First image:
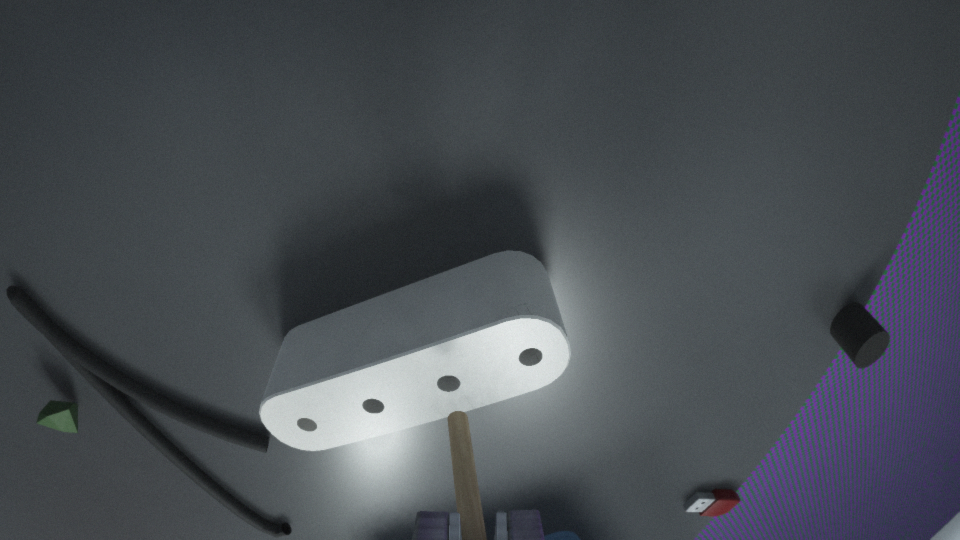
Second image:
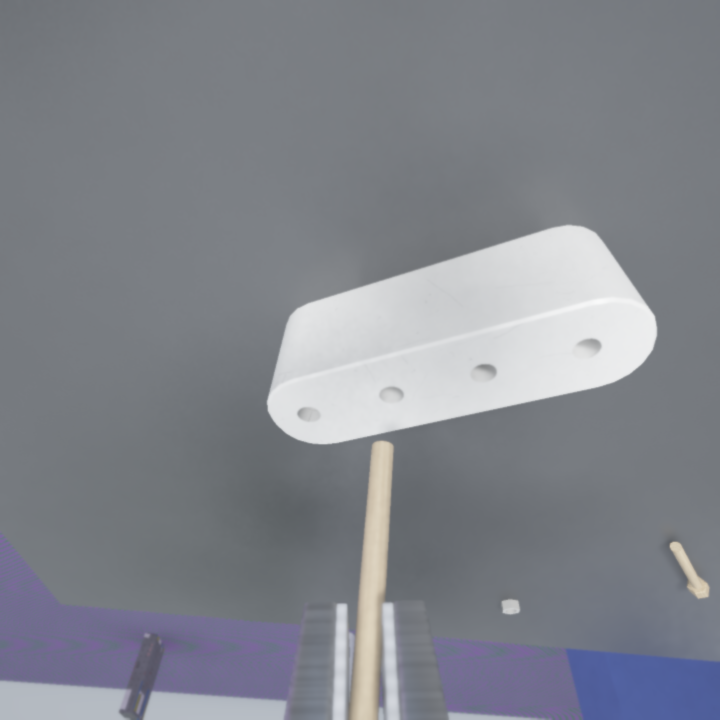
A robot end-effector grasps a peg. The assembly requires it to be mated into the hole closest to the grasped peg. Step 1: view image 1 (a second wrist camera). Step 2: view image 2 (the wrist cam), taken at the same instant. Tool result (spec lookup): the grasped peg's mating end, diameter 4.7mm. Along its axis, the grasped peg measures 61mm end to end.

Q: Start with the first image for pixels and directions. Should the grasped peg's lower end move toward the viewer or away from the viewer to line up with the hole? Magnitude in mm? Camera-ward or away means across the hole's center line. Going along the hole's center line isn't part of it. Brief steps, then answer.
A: The first image: tip at [457, 418], hole at [448, 383]
The second image: tip at [382, 446], hole at [391, 395]
Let g be the gap along the axis, d the offset away from the first image's camera, and s the offset to the right in the first image
s ≈ 2.0 mm
In the first image it looks 8.1 mm out along the axis: 0.71 g + 0.71 d - 0.01 s = 8.1
In the second image it looks 11.2 mm out along the axis: 0.74 g - 0.67 d - 0.05 s = 11.2
Solving: g = 13.4 mm, d = -2.0 mm
Answer: away, 2.0 mm
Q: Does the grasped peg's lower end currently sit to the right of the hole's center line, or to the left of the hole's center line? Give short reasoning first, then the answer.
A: Tip at [457, 418], hole at [448, 383]
Gap along the axis ≈ 13.5 mm
Pushed straight in, it lands at [456, 377]
Its miss has a component of 7.8 px to the right
Scale that way ≈ 3.99 px/mm
Offset = 7.8 / 3.99 = 2.0 mm
Answer: right
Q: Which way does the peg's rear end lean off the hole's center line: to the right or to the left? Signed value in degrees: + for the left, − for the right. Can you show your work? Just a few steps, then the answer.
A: Tip at [457, 418]
30 mm back along its center line: [471, 521]
If it were straight, that would be at [462, 533]
The difference has a component of 8.8 px to the right
At about 5.34 px/mm, that's 8.8 / 5.34 = 1.6 mm
Its rear end leans asin(1.6 / 30) = 3° that way, so its tip points to the left
Answer: -3
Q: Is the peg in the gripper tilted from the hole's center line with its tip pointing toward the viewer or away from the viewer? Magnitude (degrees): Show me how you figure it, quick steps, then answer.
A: Tip at [457, 418]
30 mm back along its center line: [471, 521]
If it were straight, that would be at [462, 533]
The difference has a component of 9.8 px toward the viewer
At about 2.45 px/mm, that's 9.8 / 2.45 = 4.0 mm
Its rear end leans asin(4.0 / 30) = 8° that way, so its tip points away from the viewer
Answer: away, 8 deg
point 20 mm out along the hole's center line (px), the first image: [449, 446]
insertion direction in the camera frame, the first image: [-0.06, -0.53, 0.84]
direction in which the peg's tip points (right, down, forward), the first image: [-0.12, -0.41, 0.90]
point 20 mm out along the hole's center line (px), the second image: [392, 467]
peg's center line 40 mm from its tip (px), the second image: [367, 663]
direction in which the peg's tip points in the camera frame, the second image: [0.09, -0.78, 0.62]
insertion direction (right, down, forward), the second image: [0.03, -0.69, 0.72]
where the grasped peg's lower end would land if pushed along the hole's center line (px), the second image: [382, 400]
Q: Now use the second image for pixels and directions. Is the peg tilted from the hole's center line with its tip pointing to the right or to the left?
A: right
